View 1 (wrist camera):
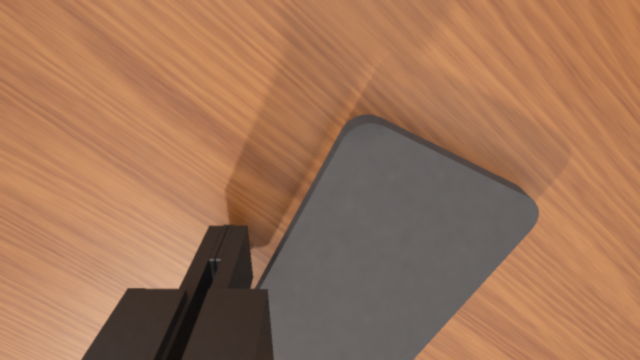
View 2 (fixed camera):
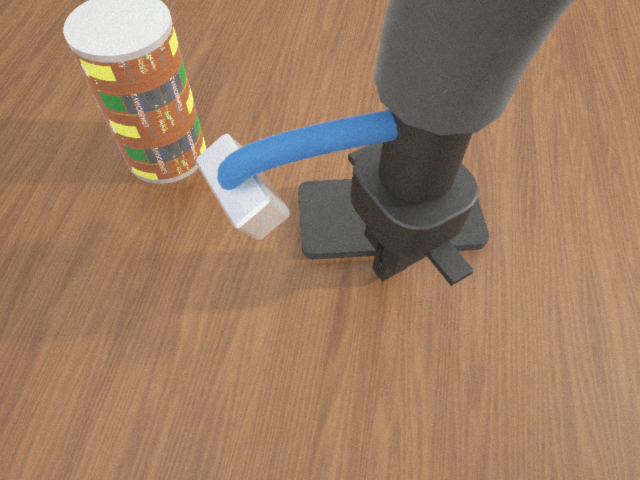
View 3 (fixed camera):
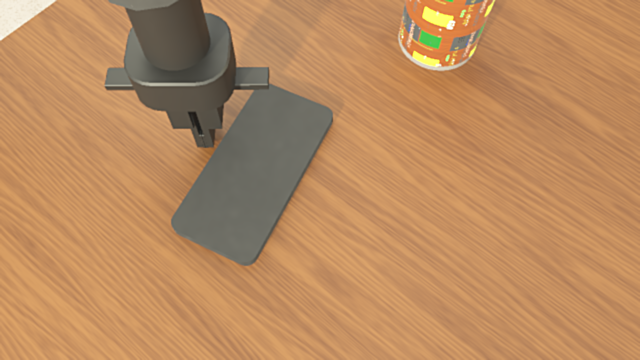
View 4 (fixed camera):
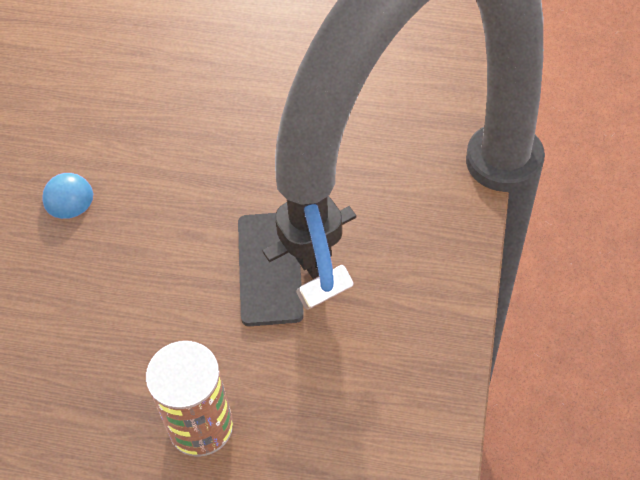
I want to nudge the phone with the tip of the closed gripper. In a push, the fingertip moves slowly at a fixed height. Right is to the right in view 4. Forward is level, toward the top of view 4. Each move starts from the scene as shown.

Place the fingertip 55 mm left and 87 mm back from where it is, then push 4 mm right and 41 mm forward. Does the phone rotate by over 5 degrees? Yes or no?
No

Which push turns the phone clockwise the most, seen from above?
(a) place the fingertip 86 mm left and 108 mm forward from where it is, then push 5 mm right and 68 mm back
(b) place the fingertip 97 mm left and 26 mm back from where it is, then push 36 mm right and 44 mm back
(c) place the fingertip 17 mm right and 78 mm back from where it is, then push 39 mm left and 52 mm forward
(c)

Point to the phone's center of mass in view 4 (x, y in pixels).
(269, 267)

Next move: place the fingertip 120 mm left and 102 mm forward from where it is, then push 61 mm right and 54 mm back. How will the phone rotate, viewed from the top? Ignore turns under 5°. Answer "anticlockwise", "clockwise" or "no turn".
clockwise

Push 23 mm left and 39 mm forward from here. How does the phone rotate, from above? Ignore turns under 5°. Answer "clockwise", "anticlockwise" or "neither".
anticlockwise

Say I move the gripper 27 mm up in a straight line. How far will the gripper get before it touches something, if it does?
All the way

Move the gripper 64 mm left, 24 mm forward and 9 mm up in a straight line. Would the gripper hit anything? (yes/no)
yes

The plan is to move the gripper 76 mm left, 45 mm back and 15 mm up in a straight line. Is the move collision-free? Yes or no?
No
